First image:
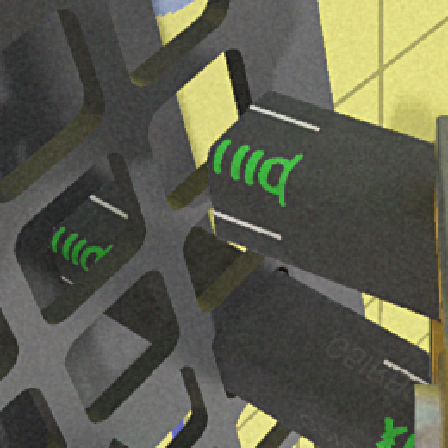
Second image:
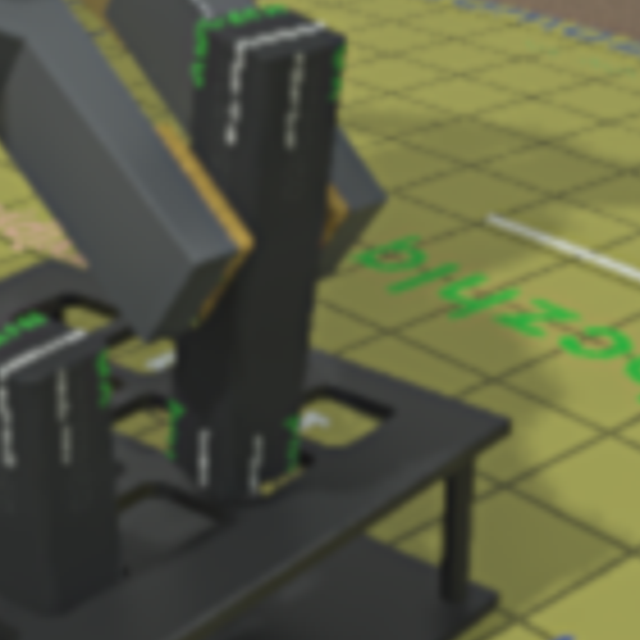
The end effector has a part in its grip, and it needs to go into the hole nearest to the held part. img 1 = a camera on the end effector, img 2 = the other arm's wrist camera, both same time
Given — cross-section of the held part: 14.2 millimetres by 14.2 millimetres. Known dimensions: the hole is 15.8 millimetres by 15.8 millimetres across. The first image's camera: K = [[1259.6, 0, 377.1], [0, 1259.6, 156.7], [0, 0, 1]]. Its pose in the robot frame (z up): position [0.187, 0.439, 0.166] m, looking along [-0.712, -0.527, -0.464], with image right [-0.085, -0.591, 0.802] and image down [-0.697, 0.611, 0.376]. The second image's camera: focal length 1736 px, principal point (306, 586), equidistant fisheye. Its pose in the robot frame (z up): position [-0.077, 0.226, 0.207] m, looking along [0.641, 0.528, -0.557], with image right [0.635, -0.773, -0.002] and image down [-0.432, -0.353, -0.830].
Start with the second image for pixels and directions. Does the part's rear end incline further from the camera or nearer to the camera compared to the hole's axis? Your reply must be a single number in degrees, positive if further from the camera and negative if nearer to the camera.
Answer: -6.3
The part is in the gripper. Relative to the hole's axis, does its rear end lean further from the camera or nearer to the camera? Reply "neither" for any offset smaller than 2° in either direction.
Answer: Nearer
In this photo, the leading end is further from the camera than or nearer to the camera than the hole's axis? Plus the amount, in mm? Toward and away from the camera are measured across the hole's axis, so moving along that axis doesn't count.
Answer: Nearer, 5.5 mm
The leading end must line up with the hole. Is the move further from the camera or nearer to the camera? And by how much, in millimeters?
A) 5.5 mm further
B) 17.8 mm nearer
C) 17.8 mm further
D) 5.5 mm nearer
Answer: A
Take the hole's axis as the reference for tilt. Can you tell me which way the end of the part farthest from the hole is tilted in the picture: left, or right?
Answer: Right
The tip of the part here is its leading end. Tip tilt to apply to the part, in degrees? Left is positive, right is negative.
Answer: -5.6°
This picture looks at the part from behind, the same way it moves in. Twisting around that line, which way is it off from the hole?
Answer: Clockwise.
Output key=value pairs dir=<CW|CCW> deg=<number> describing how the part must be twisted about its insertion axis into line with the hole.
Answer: dir=CCW deg=8.2
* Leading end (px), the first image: (243, 163)
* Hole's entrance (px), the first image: (205, 130)
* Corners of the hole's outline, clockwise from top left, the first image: (143, 122), (238, 39), (259, 137), (172, 219)
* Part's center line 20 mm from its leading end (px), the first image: (394, 216)
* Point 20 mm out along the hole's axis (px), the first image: (342, 198)
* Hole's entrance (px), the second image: (246, 462)
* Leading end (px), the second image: (230, 463)
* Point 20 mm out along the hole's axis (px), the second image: (244, 339)
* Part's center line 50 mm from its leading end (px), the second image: (261, 148)
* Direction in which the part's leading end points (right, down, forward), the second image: [-0.10, 0.76, 0.64]
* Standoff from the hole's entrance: 2.9 mm
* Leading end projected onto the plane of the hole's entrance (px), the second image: (231, 481)
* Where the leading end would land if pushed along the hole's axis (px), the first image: (224, 154)
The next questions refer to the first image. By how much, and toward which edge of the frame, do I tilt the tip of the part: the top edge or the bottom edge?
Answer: 6.5° toward the top edge
